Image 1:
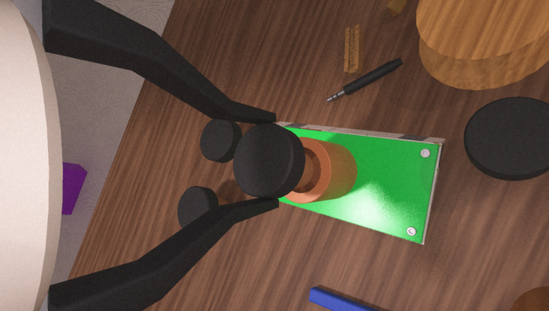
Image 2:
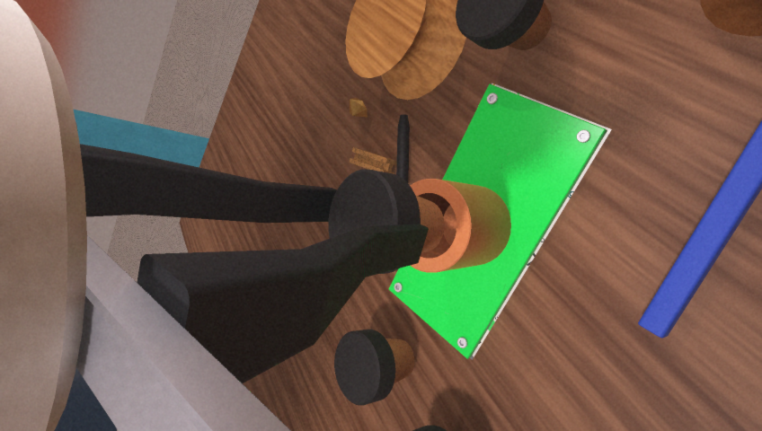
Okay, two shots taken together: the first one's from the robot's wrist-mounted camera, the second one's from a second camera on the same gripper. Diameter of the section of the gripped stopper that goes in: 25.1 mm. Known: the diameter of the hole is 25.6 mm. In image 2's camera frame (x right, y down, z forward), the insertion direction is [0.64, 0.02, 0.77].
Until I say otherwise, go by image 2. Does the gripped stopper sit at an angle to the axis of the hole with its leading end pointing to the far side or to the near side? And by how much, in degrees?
Near side, 7 degrees
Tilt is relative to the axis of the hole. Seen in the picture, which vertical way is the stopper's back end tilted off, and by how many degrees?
Up, 3°
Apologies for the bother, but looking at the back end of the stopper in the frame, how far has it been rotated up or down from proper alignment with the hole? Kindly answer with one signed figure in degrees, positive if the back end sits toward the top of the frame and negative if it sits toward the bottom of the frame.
+3°
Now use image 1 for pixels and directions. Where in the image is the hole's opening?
(300, 169)
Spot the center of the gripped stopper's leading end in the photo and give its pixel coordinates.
(297, 169)
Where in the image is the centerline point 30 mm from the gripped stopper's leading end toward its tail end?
(264, 159)
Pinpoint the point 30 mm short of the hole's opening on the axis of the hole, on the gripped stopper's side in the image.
(267, 168)
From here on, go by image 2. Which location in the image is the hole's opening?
(427, 225)
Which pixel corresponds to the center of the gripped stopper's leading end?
(423, 226)
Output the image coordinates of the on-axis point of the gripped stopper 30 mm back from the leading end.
(365, 221)
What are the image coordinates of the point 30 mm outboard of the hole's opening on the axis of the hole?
(378, 225)
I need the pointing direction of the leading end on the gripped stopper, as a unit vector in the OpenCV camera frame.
[0.73, 0.07, 0.68]
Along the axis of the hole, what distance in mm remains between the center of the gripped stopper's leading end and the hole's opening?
3 mm
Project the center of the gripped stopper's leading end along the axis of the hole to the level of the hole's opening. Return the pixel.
(427, 226)
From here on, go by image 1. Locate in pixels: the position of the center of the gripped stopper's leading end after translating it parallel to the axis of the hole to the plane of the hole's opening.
(299, 169)
